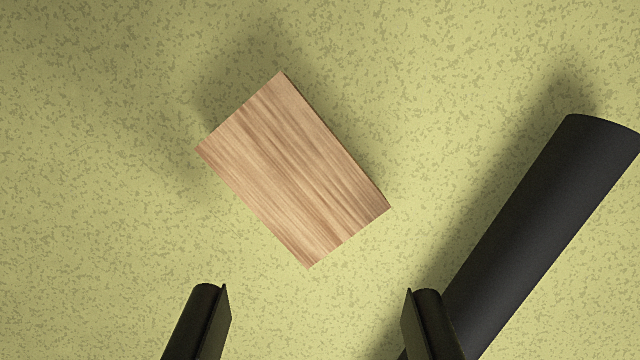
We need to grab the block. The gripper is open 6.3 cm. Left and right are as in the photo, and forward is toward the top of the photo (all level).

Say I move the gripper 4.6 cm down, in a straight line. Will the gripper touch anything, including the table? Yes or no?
Yes
